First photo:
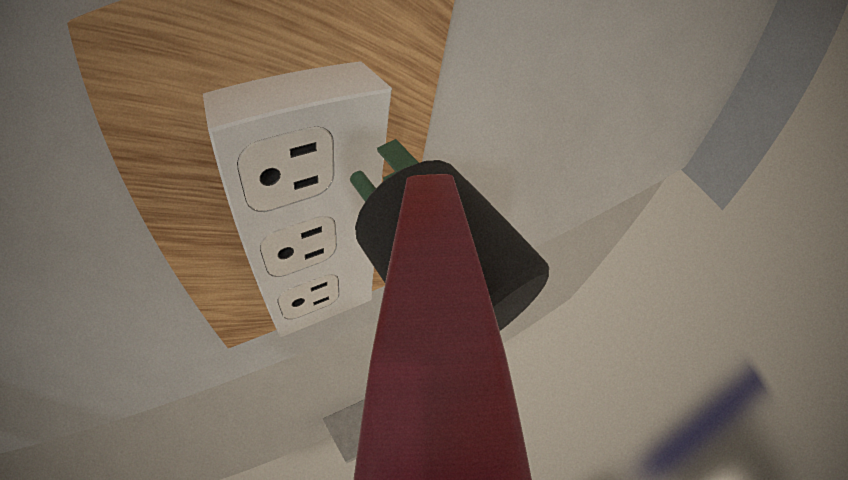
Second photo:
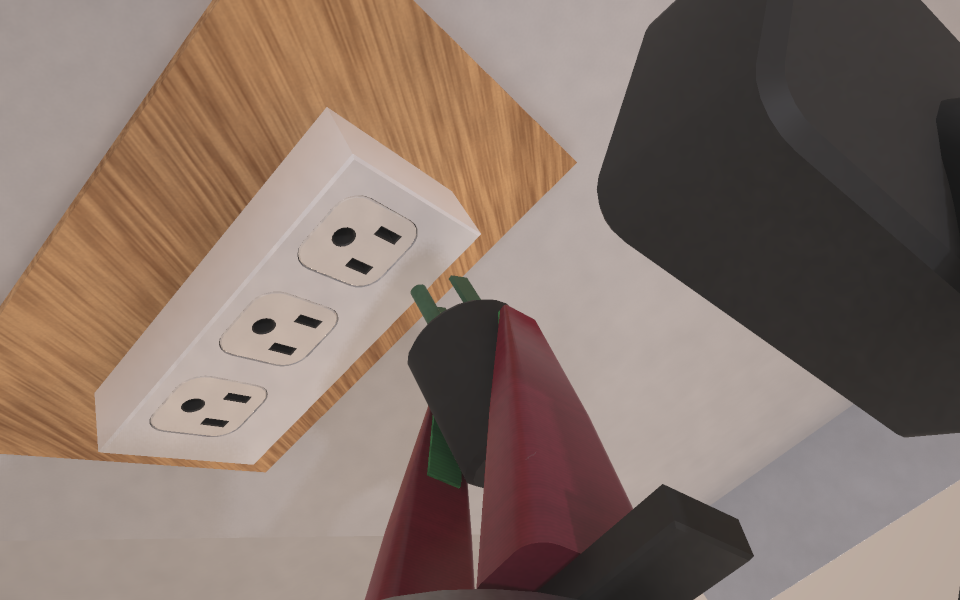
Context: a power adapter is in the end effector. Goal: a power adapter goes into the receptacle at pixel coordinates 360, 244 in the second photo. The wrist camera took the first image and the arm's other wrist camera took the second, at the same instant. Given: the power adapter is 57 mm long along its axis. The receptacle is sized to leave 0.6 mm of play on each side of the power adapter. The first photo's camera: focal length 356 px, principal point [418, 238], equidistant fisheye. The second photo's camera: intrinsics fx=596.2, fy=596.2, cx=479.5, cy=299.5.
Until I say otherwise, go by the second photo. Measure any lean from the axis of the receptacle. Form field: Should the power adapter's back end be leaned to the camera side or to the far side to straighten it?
The back end should be leaned 2° to the camera side.
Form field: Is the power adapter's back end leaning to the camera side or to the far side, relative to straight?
The back end leans 2° to the far side.
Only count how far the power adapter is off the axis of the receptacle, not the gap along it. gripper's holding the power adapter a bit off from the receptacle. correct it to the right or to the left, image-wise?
to the left
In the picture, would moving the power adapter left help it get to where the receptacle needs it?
Yes
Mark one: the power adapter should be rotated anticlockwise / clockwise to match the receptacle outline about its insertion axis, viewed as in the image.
clockwise
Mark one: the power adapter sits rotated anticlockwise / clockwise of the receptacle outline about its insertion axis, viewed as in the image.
anticlockwise
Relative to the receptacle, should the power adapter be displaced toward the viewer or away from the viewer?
Toward the viewer
